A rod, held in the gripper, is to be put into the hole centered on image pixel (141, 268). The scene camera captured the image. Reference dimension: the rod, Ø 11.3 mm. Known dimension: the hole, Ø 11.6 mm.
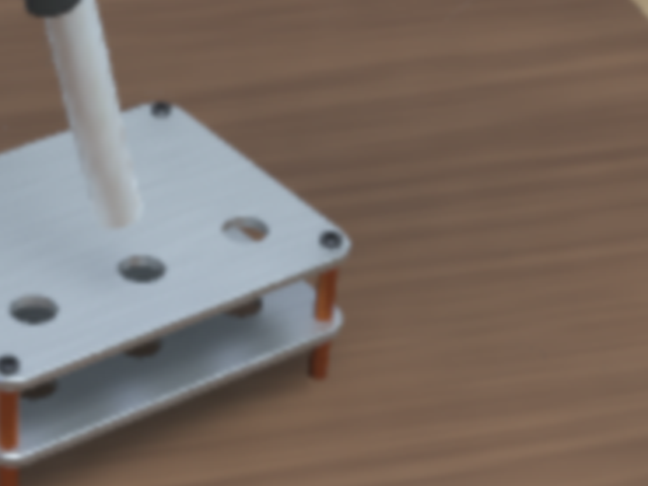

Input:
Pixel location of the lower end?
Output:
[117, 214]

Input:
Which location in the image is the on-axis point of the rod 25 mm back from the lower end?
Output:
[95, 121]

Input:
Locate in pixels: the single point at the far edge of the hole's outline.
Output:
[142, 254]

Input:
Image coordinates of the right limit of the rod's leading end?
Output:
[142, 211]

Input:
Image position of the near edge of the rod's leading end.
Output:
[117, 228]

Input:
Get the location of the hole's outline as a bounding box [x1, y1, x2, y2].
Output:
[117, 254, 166, 283]

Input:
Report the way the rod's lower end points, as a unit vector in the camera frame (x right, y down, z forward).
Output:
[0.23, 0.77, 0.59]

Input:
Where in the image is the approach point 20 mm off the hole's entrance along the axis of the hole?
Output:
[144, 198]

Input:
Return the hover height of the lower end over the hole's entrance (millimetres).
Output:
21.8

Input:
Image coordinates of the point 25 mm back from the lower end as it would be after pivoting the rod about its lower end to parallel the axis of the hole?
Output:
[120, 120]

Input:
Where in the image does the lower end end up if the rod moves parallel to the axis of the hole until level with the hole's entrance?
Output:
[115, 292]

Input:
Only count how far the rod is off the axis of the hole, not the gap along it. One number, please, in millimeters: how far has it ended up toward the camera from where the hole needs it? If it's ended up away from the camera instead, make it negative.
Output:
+9.9 mm

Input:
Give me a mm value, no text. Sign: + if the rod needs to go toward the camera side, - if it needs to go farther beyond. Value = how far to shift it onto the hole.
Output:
-9.9

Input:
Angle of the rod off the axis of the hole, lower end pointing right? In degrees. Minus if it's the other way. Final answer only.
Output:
12.5

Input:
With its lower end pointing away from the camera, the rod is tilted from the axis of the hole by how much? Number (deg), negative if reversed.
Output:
-0.1
